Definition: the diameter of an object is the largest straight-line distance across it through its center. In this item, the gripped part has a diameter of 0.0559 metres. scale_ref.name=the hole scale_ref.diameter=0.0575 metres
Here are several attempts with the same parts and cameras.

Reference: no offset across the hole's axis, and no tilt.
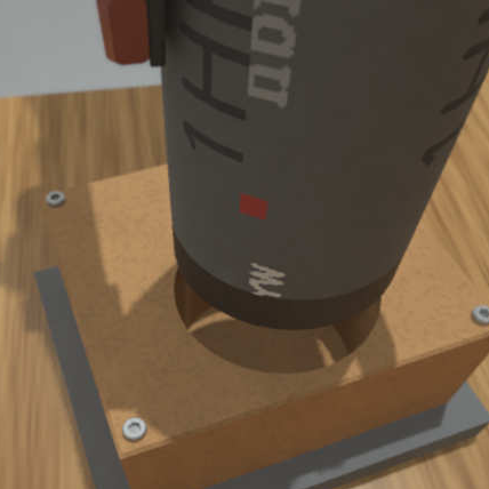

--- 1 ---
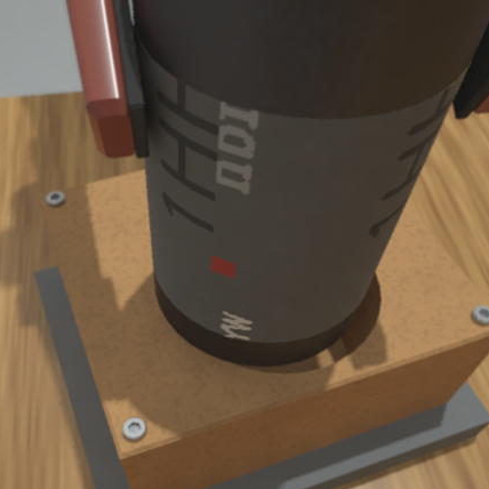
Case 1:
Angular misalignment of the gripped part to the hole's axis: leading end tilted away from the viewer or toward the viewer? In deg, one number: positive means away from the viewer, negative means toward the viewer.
0
